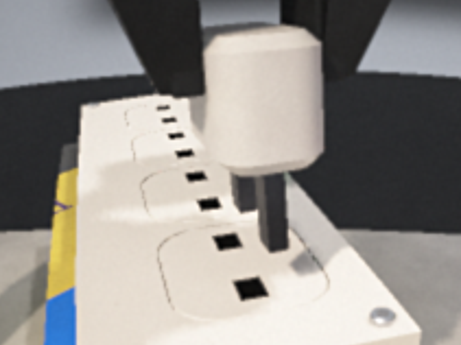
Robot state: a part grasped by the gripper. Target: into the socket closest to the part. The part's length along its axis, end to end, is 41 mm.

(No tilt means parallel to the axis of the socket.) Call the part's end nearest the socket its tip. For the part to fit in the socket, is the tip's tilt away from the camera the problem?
No

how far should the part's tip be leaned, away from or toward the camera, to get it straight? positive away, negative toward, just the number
+3°

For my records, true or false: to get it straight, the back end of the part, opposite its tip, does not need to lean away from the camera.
True

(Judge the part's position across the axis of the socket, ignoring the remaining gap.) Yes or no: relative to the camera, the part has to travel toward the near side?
No

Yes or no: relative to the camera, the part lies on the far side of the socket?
No

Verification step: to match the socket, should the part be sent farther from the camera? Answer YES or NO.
YES

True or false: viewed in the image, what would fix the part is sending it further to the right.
False

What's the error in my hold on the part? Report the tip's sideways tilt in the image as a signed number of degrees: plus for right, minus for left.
2°

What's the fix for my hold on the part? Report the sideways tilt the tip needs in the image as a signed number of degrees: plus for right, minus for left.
-2°
